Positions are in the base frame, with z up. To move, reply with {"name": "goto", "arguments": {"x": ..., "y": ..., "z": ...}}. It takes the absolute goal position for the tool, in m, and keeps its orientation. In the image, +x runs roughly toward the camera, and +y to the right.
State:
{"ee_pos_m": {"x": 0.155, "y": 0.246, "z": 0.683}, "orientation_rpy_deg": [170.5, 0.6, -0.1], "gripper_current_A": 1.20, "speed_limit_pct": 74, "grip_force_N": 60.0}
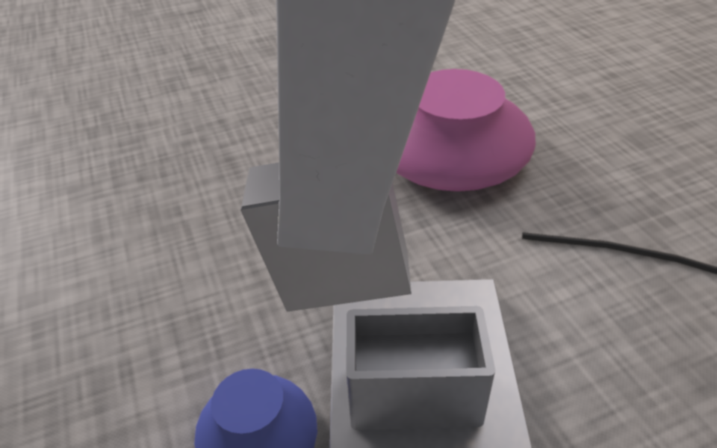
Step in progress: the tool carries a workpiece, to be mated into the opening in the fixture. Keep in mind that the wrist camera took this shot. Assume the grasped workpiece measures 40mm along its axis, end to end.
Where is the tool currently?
{"x": 0.155, "y": 0.246, "z": 0.683}
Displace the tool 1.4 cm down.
{"name": "goto", "arguments": {"x": 0.155, "y": 0.246, "z": 0.669}}
